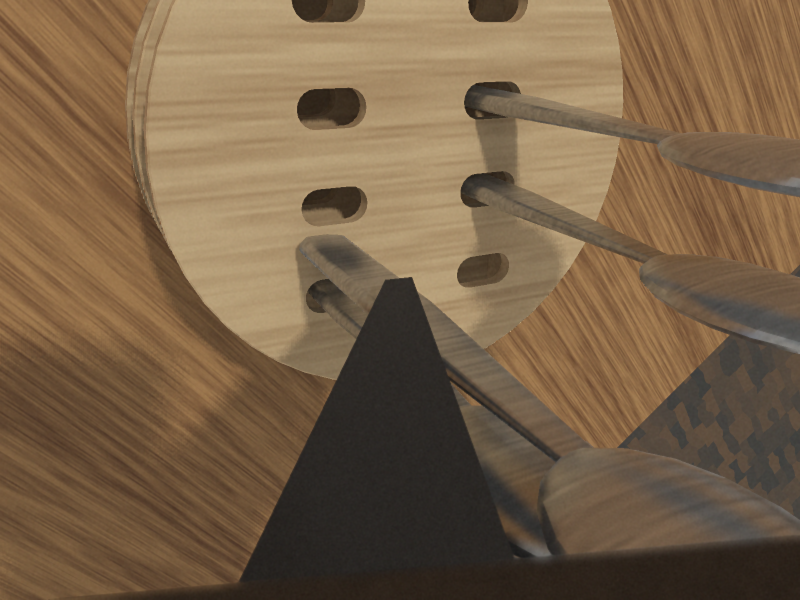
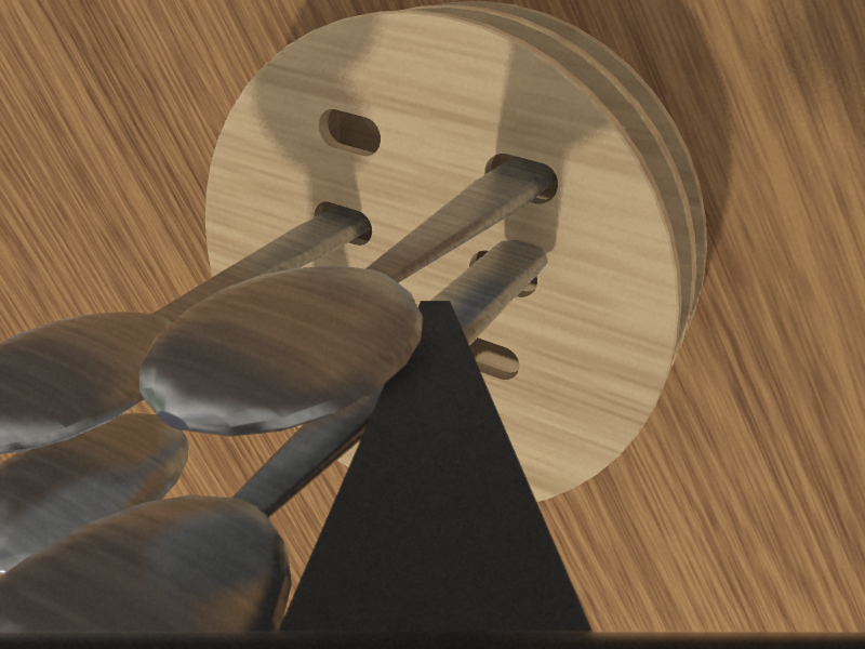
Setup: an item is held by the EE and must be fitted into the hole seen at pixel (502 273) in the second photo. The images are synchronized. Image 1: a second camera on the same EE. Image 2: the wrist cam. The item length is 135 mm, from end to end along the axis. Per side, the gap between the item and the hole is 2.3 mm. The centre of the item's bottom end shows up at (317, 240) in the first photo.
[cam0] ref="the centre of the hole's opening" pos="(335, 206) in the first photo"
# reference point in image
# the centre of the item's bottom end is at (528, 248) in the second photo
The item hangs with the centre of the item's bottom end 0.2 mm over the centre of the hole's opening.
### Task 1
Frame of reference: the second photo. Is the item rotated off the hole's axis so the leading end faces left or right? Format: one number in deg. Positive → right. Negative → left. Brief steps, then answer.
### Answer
Leading end at (528, 248)
50 mm back along its center line: (422, 347)
If it were straight, that would be at (422, 346)
The difference has a component of 0.3 px left
At about 5.78 px/mm, that's 0.3 / 5.78 = 0.1 mm
Its back end leans asin(0.1 / 50) = 0° that way
=> 0

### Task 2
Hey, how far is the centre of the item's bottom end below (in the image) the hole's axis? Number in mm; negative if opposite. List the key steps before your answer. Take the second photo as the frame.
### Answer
Leading end at (528, 248), hole at (502, 273)
Gap along the axis ≈ 0.2 mm
Pushed straight in, it lands at (528, 248)
Its miss has a component of 29.7 px up in the image
Scale that way ≈ 4.38 px/mm
Offset = 29.7 / 4.38 = 6.8 mm
=> -6.8

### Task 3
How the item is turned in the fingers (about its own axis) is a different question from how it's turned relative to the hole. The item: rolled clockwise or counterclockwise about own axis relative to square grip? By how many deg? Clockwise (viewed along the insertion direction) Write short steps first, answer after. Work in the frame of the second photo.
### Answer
Across its leading end, its midline runs from (513, 244) to (543, 253)
Square in the fingers, that would run from (513, 246) to (543, 251)
So it's rolled about 8° clockwise
=> Clockwise, 8 degrees

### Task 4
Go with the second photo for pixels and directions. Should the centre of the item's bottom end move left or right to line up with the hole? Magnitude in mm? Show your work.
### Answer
Leading end at (528, 248), hole at (502, 273)
Gap along the axis ≈ 0.2 mm
Pushed straight in, it lands at (528, 248)
Its miss has a component of 24.6 px right
Scale that way ≈ 4.45 px/mm
Offset = 24.6 / 4.45 = 5.5 mm
=> Left, 5.5 mm

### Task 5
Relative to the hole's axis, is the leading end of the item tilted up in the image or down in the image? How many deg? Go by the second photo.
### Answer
0 degrees
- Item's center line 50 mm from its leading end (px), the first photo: (414, 321)
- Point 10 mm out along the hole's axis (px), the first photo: (351, 217)
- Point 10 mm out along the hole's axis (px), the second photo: (485, 290)
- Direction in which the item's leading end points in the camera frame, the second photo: [0.43, -0.40, 0.81]
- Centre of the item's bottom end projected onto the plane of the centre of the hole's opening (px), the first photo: (317, 240)
